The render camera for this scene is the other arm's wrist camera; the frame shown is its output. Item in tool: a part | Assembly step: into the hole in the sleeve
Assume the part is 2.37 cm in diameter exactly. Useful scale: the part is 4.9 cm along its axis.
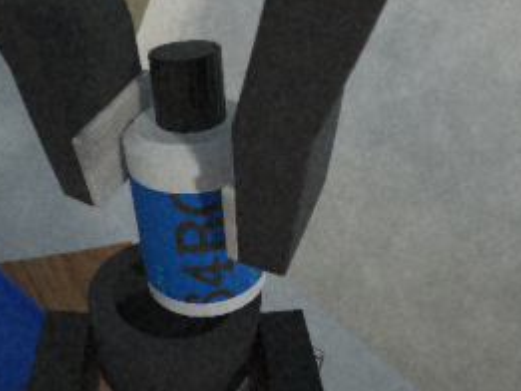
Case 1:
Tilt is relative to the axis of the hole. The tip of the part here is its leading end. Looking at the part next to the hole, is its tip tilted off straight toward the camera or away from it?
Its tip is tilted off toward the camera.
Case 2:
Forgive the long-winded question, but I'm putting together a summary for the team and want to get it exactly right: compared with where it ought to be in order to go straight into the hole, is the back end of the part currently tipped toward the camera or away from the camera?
Away
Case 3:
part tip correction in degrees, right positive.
-6
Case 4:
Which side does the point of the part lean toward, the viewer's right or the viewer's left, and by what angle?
The viewer's right, 6°
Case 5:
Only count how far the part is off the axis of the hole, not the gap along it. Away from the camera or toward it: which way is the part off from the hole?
away
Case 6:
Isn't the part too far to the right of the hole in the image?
Yes
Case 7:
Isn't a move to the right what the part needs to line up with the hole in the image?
No
